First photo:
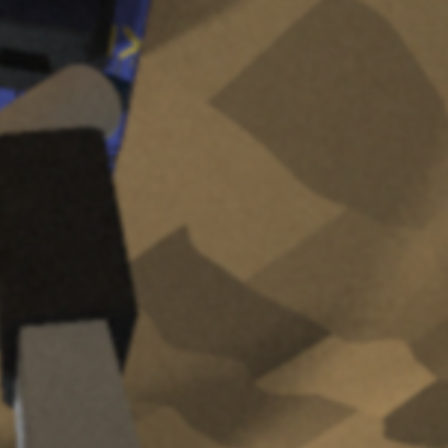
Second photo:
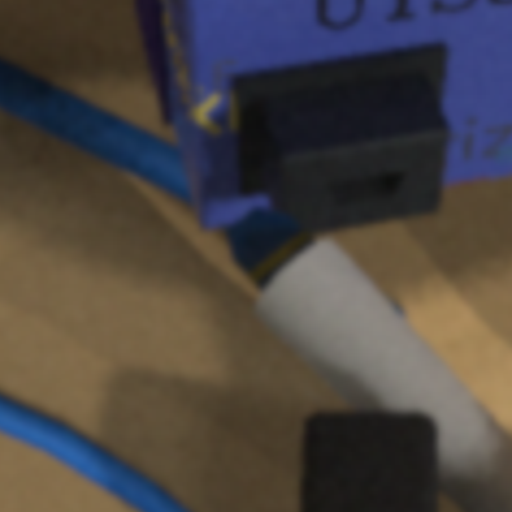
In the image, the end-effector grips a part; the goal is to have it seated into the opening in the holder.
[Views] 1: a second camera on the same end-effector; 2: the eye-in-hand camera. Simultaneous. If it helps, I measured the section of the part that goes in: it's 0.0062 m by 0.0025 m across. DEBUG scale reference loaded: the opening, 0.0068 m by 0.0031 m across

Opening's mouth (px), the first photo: (23, 60)
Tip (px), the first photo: (120, 82)
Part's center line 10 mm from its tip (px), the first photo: (67, 115)
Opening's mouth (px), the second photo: (365, 189)
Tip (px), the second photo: (240, 221)
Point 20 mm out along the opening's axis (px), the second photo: (436, 379)
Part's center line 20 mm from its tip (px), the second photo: (408, 394)
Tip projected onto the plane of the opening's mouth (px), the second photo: (237, 212)
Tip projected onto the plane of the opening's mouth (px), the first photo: (120, 76)
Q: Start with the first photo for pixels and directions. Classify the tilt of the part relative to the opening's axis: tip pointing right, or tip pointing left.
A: Right
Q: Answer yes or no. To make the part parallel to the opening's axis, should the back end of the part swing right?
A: Yes
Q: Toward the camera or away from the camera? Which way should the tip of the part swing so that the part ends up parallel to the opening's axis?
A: Toward
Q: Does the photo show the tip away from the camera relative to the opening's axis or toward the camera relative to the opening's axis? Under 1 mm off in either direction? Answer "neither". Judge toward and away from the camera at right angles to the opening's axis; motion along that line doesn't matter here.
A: neither
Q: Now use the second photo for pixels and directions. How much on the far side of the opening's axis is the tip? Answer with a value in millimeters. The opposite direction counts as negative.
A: -2.3
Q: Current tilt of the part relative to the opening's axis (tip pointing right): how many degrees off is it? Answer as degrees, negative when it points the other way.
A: -25
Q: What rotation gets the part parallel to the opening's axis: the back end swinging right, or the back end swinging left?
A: Left
